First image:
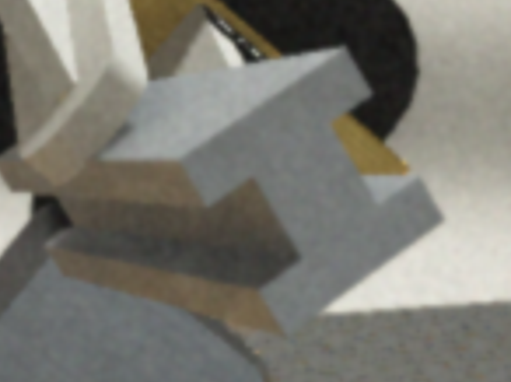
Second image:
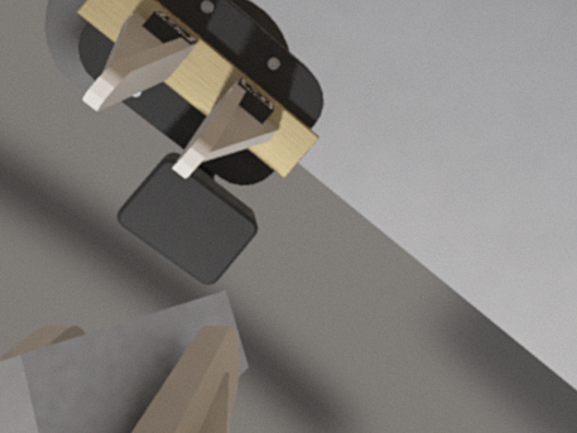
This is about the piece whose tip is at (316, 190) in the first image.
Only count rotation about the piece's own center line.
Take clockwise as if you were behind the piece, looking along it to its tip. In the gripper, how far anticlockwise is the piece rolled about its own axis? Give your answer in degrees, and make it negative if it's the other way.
19
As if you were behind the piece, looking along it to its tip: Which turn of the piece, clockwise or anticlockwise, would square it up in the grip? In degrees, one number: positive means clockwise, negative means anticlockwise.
19
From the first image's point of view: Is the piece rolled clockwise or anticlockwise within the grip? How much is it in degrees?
19° clockwise
